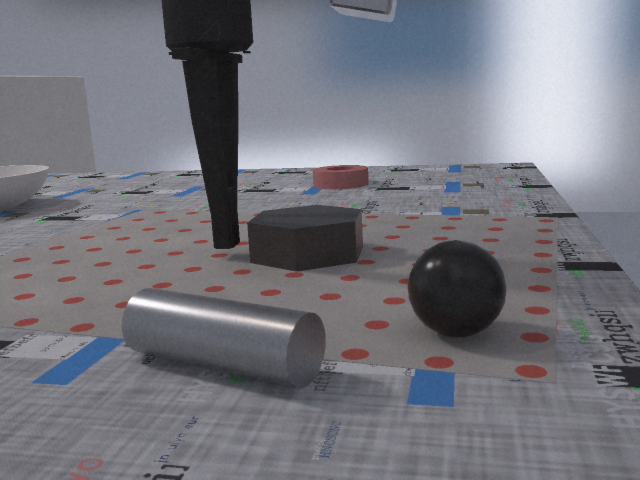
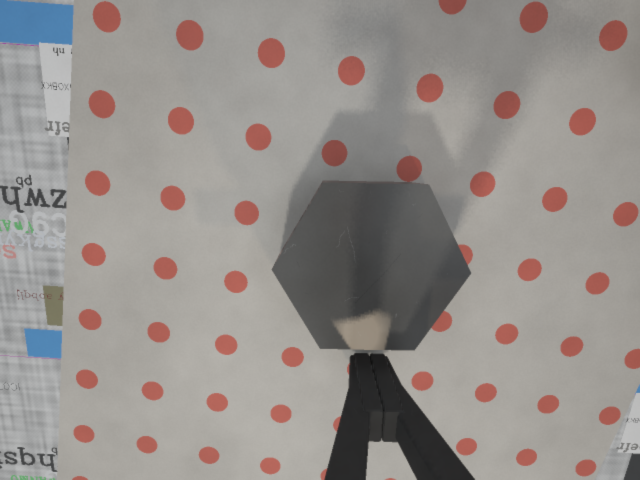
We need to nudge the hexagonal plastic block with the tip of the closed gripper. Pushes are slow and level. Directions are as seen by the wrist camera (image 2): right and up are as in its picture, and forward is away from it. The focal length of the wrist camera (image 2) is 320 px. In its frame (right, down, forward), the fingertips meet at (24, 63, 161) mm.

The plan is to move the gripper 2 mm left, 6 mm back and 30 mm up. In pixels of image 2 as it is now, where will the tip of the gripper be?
(365, 308)

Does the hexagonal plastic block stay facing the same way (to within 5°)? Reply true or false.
true
